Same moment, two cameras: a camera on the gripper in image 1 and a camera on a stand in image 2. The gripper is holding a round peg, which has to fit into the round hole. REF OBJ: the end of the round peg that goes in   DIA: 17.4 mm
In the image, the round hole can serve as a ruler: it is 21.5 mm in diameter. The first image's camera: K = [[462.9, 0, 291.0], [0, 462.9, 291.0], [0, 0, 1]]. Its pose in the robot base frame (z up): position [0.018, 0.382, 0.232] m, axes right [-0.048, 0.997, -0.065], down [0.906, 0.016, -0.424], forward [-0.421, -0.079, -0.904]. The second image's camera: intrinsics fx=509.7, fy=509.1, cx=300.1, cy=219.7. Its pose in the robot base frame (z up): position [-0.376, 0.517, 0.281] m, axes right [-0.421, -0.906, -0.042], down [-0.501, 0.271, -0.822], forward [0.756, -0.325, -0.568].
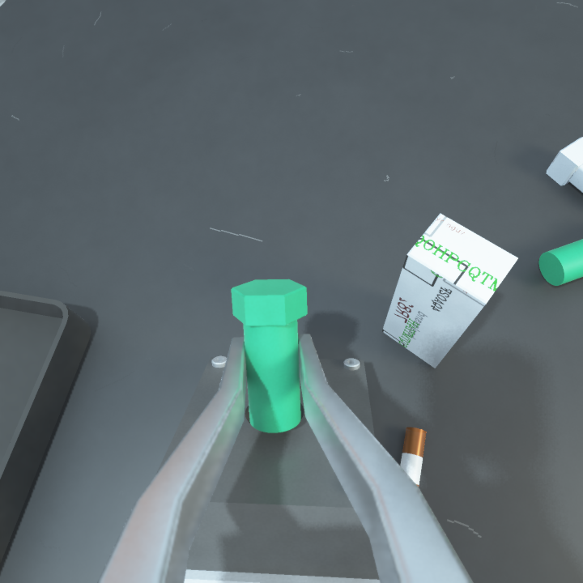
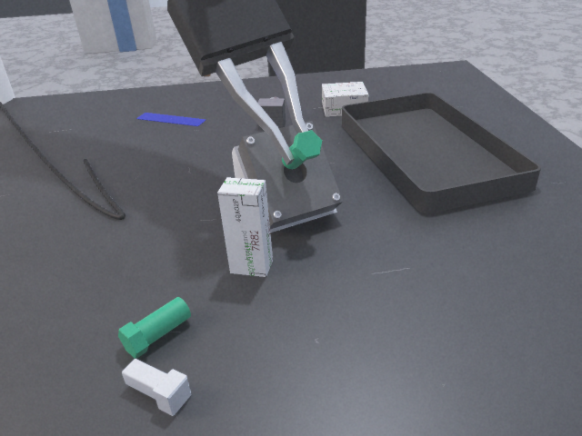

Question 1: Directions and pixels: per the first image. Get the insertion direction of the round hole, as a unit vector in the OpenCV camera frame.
[0.02, 0.93, 0.37]
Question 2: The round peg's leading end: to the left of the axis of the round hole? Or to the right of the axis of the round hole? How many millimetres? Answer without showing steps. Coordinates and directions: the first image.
0 mm
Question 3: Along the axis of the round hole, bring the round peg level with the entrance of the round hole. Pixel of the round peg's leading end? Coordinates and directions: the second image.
(290, 161)
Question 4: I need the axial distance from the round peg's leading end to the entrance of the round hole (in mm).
4 mm
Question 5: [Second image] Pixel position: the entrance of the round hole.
(295, 171)
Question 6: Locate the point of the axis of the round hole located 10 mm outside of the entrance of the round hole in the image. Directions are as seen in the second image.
(298, 167)
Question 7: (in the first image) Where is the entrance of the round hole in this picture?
(274, 411)
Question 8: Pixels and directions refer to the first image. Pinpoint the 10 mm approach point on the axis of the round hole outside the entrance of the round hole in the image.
(273, 388)
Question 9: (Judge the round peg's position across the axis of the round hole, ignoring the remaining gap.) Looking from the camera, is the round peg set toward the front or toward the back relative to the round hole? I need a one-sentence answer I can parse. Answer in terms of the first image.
It is set toward the front.
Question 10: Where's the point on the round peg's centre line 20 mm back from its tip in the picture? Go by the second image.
(298, 153)
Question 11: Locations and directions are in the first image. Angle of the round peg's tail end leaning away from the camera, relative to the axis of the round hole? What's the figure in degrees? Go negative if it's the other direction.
7
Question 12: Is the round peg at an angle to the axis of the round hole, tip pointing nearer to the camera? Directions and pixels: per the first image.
yes
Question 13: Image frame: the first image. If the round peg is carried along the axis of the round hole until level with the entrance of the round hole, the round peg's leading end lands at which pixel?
(275, 429)
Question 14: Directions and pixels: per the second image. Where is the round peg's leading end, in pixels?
(291, 159)
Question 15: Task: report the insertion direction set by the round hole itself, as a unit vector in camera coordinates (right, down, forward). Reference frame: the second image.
[-0.26, 0.26, 0.93]
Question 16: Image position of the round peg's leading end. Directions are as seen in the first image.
(275, 418)
